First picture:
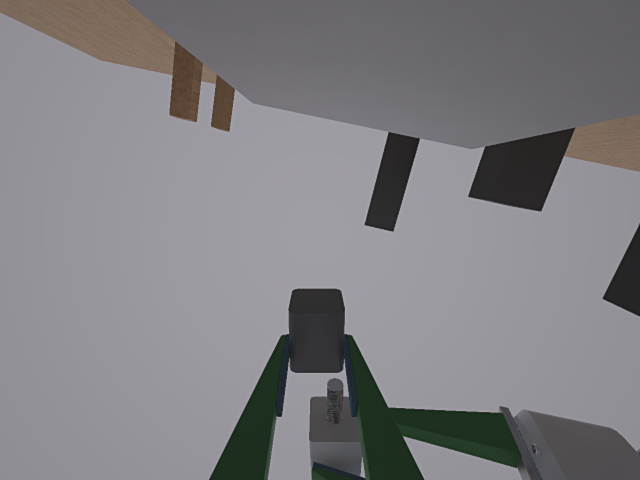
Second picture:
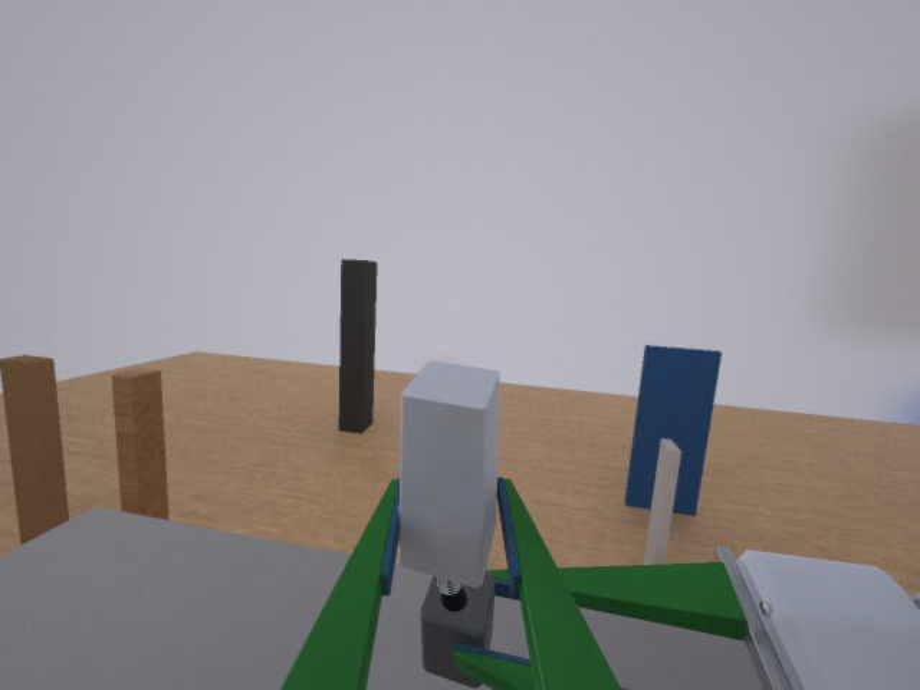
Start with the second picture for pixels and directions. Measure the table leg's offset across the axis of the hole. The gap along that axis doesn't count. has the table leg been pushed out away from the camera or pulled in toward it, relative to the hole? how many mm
pulled in toward the camera, 9 mm
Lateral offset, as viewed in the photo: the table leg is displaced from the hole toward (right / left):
Left
